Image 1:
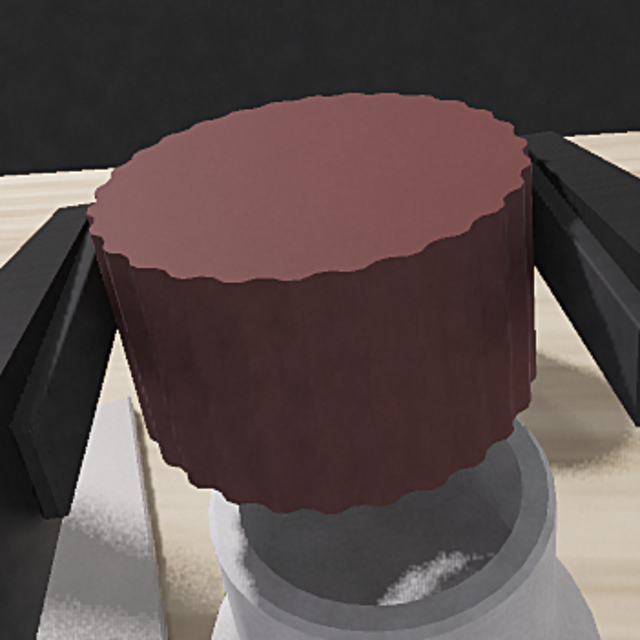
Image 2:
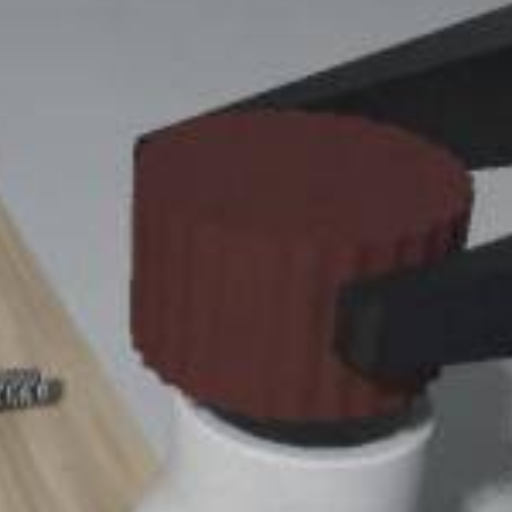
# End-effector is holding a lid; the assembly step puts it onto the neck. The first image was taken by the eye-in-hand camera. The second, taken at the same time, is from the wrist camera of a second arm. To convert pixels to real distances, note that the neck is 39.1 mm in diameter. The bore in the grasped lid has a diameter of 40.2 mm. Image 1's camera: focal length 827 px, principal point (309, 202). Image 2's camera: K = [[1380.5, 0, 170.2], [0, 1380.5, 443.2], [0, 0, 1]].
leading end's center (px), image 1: (336, 364)
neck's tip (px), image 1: (377, 478)
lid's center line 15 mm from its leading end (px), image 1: (318, 249)
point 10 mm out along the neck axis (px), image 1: (368, 411)
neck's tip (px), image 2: (304, 390)
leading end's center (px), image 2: (287, 336)
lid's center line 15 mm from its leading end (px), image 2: (296, 238)
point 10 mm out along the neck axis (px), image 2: (313, 330)
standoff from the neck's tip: 12 mm
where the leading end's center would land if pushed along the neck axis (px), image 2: (278, 408)
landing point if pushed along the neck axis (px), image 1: (347, 440)

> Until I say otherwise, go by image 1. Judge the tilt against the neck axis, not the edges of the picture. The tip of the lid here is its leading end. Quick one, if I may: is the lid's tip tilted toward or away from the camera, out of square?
Toward

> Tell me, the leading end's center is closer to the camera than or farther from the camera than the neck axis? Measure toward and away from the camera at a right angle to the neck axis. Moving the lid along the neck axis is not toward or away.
farther

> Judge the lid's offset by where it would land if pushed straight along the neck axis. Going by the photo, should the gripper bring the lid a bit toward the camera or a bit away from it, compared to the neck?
A bit toward the camera, 7 mm.

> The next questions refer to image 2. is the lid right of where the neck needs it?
no

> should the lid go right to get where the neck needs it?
yes
